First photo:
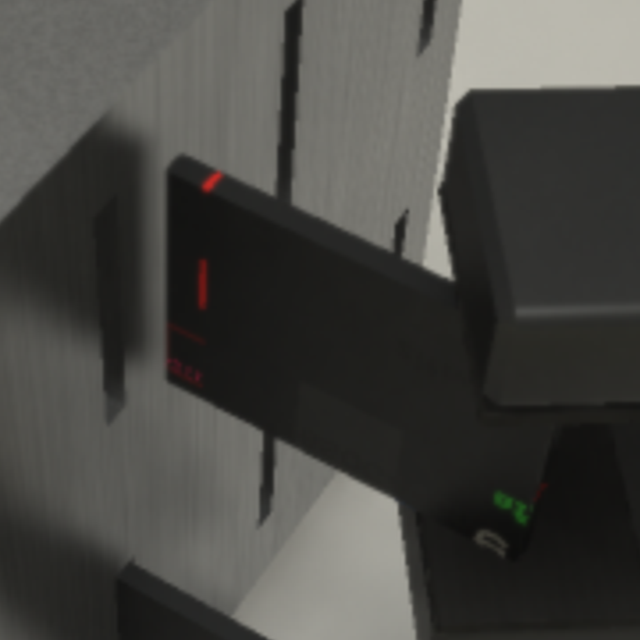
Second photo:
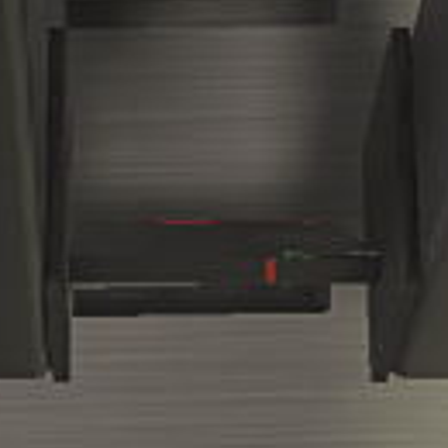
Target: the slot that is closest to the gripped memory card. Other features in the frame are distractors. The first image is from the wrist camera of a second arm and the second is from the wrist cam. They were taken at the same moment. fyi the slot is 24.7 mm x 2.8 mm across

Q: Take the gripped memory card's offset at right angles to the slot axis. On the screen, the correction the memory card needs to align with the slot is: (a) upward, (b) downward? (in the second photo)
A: (b) downward
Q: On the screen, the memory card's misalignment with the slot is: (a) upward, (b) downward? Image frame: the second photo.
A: (a) upward
